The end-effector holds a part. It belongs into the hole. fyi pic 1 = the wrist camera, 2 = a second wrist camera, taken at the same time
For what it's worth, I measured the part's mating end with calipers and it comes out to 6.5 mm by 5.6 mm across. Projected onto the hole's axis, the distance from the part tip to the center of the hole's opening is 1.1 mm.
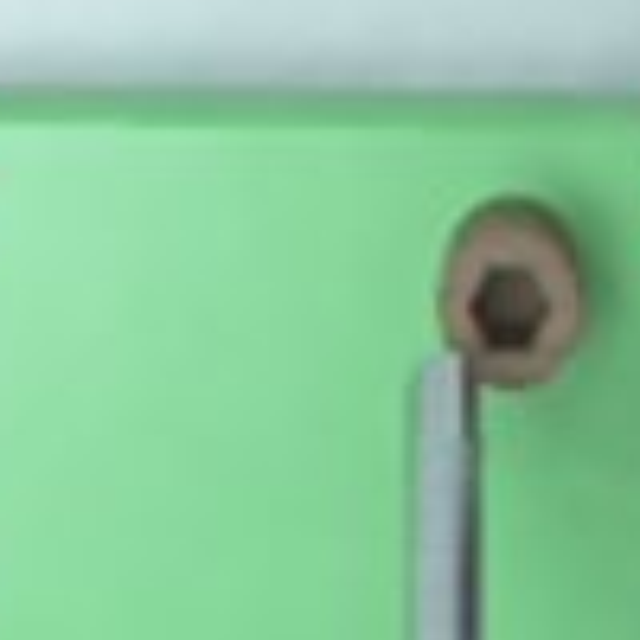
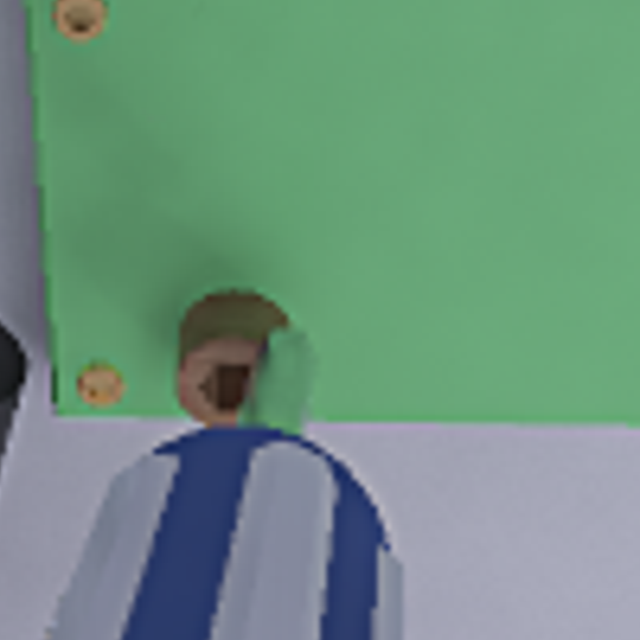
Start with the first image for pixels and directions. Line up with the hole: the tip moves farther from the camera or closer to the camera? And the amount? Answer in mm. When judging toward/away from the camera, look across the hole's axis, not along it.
closer, 6 mm
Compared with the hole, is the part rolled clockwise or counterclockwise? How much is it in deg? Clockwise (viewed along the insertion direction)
0 deg
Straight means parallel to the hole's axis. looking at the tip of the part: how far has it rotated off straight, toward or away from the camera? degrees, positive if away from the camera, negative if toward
-22°
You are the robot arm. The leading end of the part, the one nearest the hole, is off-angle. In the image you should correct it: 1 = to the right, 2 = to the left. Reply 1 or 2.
1
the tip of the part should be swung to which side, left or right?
right
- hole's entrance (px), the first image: (509, 309)
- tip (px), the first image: (442, 380)
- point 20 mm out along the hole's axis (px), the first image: (502, 390)
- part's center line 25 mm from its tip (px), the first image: (442, 607)
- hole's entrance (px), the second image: (233, 388)
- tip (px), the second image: (287, 355)
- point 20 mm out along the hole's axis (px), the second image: (226, 510)
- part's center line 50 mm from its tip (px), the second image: (258, 492)
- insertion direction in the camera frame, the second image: [0.02, -0.73, 0.69]
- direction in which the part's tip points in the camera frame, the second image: [0.05, -0.41, 0.91]
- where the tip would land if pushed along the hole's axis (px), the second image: (287, 349)
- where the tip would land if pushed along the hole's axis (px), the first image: (443, 375)
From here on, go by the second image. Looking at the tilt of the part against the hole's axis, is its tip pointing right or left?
right
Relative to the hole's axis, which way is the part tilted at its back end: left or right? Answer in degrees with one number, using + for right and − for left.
-3
